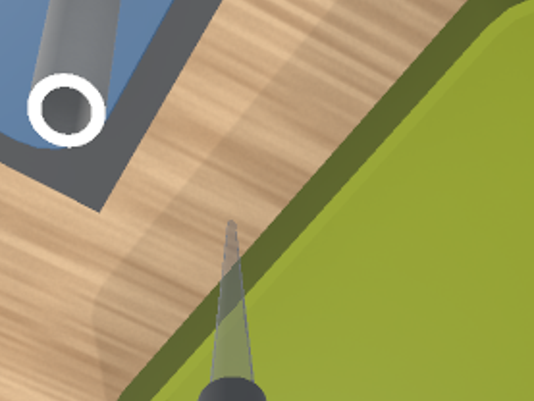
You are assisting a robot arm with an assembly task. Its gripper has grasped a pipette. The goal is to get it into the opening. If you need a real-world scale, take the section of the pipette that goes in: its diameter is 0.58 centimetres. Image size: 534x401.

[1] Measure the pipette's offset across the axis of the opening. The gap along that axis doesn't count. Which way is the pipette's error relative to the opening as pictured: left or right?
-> Right
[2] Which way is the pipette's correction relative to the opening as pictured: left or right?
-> Left
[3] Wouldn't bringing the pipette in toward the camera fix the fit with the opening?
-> Yes
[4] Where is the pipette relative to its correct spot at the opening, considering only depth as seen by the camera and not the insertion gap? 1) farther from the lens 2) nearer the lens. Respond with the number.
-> 1
